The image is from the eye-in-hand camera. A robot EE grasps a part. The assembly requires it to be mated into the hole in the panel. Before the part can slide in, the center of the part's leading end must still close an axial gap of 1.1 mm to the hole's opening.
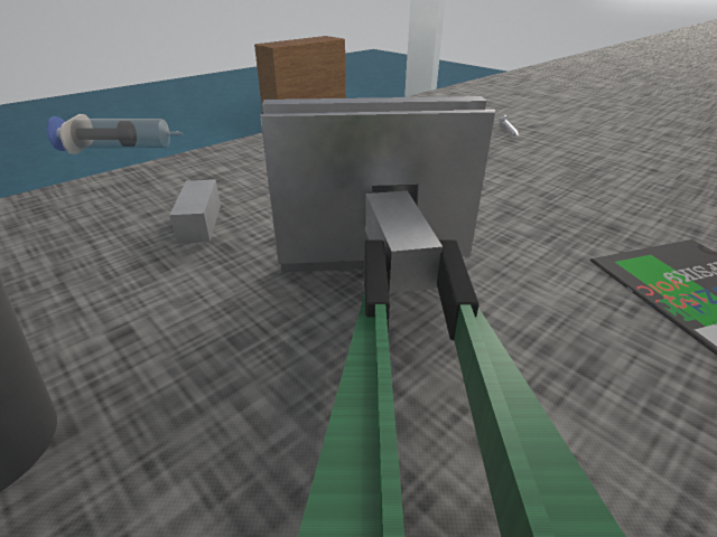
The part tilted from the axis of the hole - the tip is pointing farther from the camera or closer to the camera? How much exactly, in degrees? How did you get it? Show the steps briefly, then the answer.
If it were straight, the part would be seen about 28° from end-on
It's seen about 31° from end-on
Its tail end leans 31 - 28 = 3° farther from the camera, so its tip points closer to the camera
So: 3° closer
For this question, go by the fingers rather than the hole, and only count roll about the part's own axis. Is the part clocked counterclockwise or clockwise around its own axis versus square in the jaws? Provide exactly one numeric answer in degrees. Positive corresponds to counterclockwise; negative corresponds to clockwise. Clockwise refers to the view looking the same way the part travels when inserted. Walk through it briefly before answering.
Across its tip, its midline runs from (365,212) to (405,209)
Square in the fingers, that would run from (365,212) to (405,209)
So it's rolled about 0°
So: 0
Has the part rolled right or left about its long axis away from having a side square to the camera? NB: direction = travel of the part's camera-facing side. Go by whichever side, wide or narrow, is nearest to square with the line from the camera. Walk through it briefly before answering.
Across its tip, its midline runs from (365,212) to (405,209)
Square to the camera, that would run from (367,220) to (404,201)
So it's rolled about 25° right
So: Right
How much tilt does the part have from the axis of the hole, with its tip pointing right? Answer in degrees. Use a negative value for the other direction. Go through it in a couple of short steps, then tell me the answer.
Tip at (385,211)
30 mm back along its center line: (404,248)
If it were straight, that would be at (396,248)
The difference has a component of 7.9 px right
At about 2.73 px/mm, that's 7.9 / 2.73 = 2.9 mm
Its tail end leans asin(2.9 / 30) = 6° that way, so its tip points left
So: -6
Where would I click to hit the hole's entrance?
(394,206)
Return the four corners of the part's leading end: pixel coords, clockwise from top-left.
(365,193), (407,190), (404,227), (365,230)
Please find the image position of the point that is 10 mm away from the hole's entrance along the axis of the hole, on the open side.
(398,217)
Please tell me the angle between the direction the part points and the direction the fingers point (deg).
10
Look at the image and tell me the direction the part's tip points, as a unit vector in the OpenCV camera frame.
[-0.18, -0.56, 0.81]
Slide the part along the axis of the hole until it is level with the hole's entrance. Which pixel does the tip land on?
(385,209)
